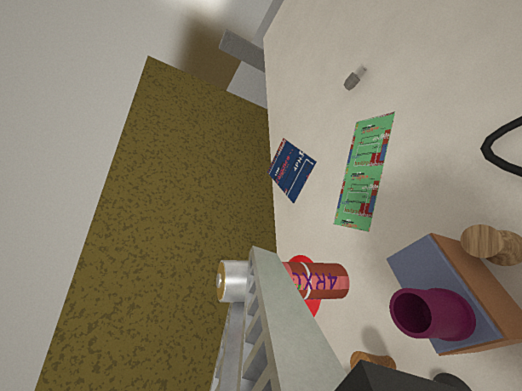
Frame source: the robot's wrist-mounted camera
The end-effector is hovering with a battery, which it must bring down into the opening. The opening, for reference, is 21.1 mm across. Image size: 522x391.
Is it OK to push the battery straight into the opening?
No. Swing the battery's back end 4° up in the image and 9° closer to the camera, pivoting on its leading end. Shift the battery 13.6 mm down in the image and 9.7 mm closer to the camera. Then guide it straight in.
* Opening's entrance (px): [411, 312]
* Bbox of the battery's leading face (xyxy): [327, 263, 350, 298]
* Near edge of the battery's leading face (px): [350, 280]
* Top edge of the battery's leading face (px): [336, 263]
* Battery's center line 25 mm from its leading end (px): [297, 280]
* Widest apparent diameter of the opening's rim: 44 px
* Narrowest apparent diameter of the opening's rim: 34 px
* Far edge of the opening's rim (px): [393, 310]
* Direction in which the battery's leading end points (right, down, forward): [0.94, 0.11, 0.33]
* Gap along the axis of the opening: 46.5 mm
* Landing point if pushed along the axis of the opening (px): [392, 286]
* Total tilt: 10°
